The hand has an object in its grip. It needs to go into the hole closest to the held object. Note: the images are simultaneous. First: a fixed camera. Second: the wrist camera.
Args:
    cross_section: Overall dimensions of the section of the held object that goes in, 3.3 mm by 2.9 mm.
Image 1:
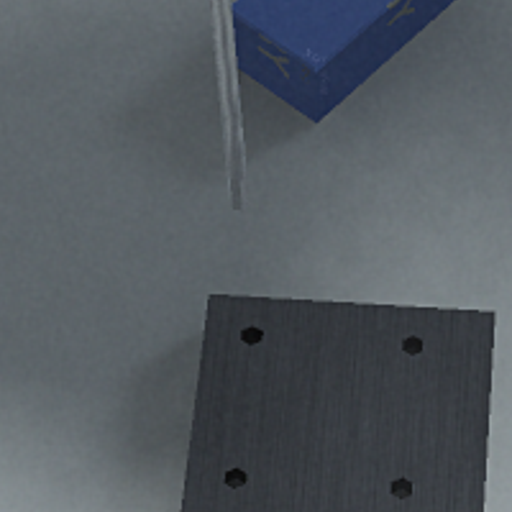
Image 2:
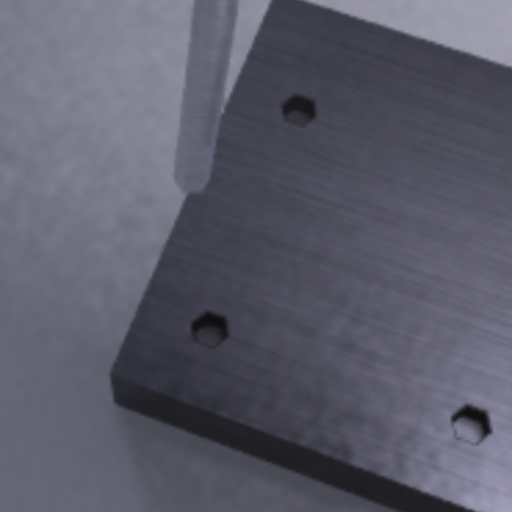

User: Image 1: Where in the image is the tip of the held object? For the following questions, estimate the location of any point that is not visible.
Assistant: x=239, y=203
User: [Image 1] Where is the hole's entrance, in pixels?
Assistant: x=251, y=334
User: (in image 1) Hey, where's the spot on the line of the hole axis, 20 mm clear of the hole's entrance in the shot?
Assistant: x=248, y=272
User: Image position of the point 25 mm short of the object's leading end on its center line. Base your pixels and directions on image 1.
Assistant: x=232, y=124
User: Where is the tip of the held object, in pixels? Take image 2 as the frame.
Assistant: x=191, y=178
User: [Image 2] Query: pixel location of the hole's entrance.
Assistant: x=210, y=328
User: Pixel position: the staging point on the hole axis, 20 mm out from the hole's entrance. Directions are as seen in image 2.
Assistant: x=209, y=257
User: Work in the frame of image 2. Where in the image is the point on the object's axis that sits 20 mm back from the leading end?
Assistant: x=205, y=76
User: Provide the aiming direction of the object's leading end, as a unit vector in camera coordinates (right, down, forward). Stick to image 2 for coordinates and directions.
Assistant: [-0.07, 0.48, 0.88]
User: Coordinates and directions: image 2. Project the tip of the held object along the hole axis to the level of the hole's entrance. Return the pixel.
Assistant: x=195, y=332
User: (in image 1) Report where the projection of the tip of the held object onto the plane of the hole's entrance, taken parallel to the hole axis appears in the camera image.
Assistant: x=246, y=328
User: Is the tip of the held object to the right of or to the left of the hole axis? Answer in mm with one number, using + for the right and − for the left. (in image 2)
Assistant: -1.6
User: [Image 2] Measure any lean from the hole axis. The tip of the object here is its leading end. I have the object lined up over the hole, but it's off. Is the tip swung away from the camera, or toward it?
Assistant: Away from the camera.
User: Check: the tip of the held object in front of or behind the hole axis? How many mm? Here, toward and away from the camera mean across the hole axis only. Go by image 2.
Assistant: 0.4 mm in front
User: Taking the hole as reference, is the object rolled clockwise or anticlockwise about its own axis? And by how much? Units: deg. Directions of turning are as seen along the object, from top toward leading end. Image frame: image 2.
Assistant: 22 deg anticlockwise
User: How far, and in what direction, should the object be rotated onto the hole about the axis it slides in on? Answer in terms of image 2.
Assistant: 22 degrees clockwise
